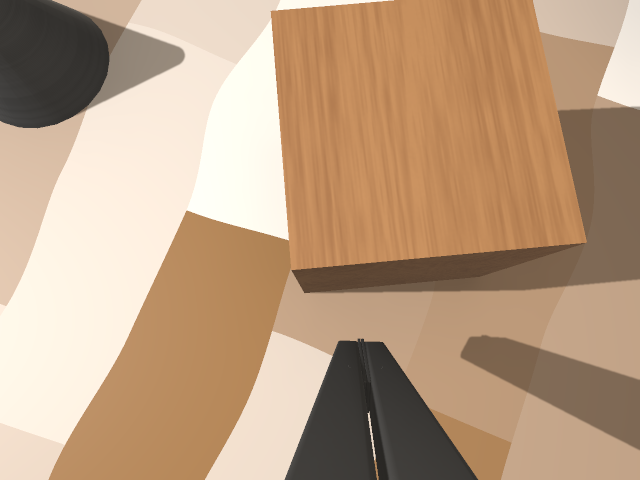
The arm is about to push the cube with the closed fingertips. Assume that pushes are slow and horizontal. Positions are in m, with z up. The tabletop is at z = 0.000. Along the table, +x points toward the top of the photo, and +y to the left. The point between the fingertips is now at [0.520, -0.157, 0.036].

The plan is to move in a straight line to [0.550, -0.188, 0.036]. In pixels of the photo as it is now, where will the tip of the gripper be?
[469, 242]

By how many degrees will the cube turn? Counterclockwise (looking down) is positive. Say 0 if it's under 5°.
16

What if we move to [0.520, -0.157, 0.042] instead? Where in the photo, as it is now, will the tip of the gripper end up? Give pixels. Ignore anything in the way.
[361, 352]

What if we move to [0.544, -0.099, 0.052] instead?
[129, 253]
